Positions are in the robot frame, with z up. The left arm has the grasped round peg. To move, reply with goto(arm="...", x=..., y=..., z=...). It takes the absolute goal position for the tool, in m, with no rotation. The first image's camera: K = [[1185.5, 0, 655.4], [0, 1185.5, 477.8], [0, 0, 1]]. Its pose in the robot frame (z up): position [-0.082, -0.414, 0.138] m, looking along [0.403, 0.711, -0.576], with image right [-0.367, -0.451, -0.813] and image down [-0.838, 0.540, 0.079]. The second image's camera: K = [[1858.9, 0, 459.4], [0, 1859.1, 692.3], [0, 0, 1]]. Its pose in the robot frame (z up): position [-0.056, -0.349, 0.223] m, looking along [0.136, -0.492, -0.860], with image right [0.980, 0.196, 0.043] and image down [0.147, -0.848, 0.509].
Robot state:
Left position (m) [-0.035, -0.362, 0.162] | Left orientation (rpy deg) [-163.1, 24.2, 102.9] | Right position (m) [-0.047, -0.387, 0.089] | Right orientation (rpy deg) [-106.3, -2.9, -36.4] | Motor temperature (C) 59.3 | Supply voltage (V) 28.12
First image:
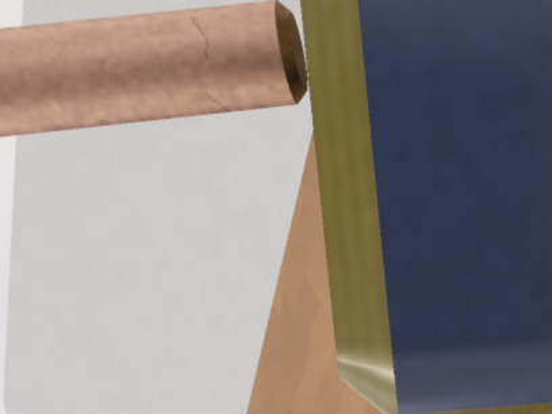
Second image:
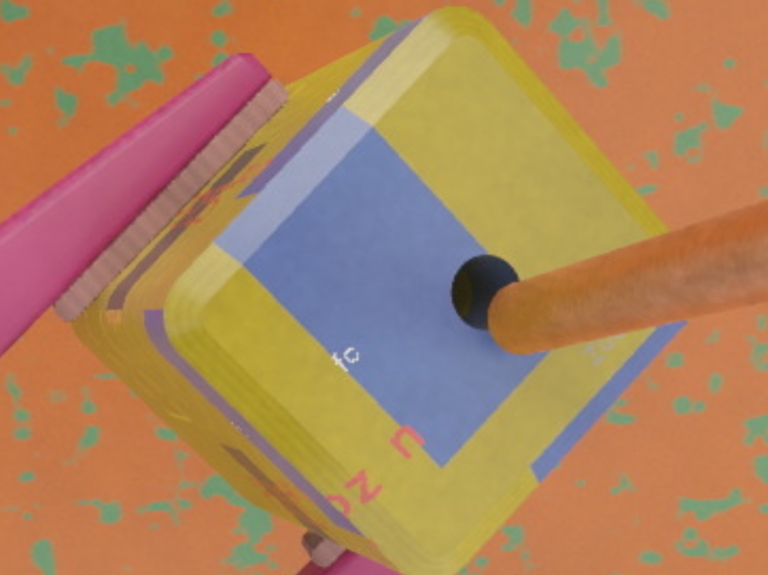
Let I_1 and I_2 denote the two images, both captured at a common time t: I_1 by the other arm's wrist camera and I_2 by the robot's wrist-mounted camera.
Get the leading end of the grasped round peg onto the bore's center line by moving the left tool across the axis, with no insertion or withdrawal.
goto(arm="left", x=-0.037, y=-0.361, z=0.162)
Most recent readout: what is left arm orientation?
[-163.1, 24.2, 102.9]
